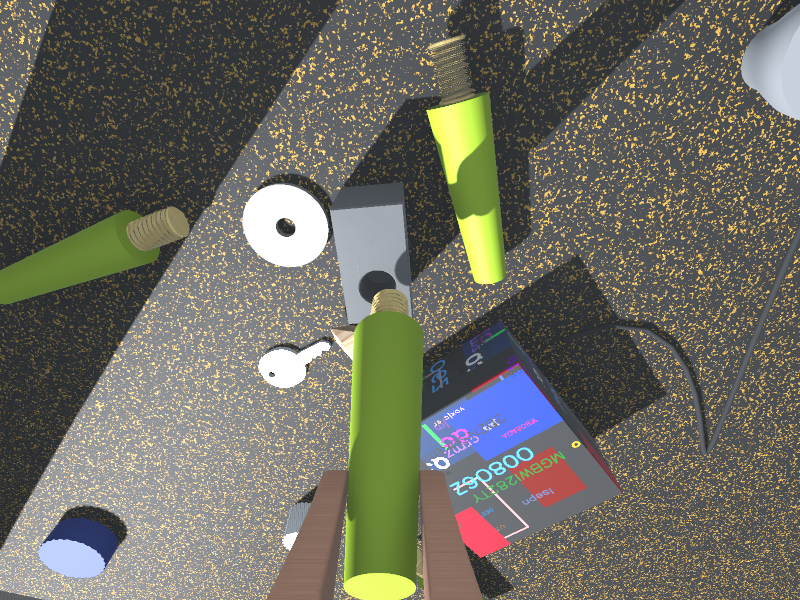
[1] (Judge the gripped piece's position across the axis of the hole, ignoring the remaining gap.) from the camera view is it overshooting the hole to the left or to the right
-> to the right

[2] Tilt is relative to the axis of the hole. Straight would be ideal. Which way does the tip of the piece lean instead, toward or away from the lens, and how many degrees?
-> Toward the lens, 10°

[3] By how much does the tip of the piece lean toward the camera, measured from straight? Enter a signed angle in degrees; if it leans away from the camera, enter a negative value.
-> 10°

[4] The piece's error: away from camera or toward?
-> Away from the camera.
